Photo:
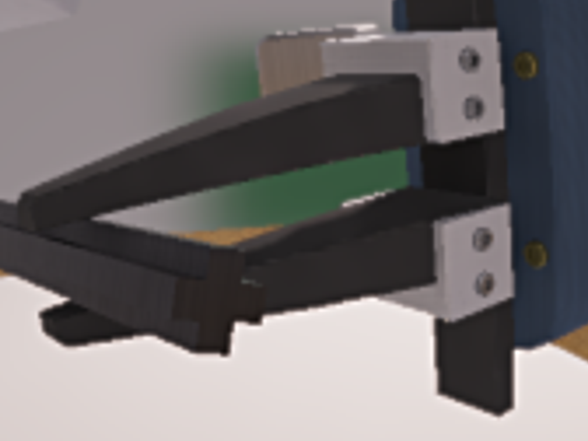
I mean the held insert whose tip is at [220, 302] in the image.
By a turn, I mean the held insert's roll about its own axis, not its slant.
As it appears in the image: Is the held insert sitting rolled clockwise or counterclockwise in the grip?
clockwise
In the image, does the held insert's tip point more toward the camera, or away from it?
toward
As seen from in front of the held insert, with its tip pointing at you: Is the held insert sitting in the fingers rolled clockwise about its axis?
yes
